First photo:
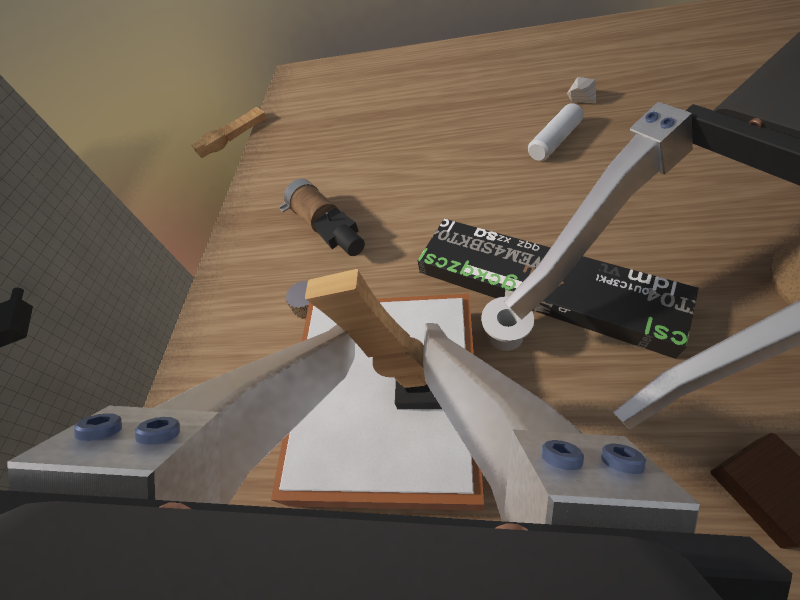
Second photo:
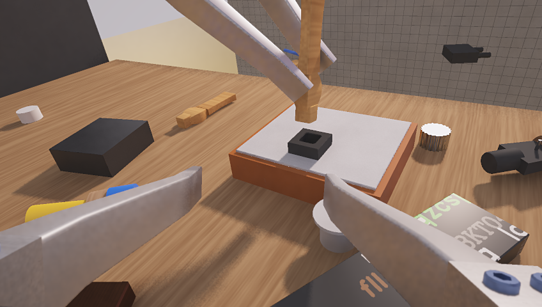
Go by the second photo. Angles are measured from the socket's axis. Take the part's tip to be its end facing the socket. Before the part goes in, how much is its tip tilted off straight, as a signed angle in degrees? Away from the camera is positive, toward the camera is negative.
-12°
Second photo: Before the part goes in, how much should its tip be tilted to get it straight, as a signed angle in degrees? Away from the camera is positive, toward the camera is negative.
+12°
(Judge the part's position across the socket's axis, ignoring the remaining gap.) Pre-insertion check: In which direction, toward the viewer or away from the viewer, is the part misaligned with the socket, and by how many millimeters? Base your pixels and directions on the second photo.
Away from the viewer, 1.2 mm
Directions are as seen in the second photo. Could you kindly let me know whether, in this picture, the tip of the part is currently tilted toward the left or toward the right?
The tip is tilted toward the left.
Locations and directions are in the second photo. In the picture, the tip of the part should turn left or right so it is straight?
right
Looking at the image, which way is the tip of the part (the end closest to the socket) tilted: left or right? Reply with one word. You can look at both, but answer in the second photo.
left
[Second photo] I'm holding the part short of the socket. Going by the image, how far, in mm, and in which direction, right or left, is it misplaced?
2.3 mm, left
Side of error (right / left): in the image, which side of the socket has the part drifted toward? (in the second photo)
Left
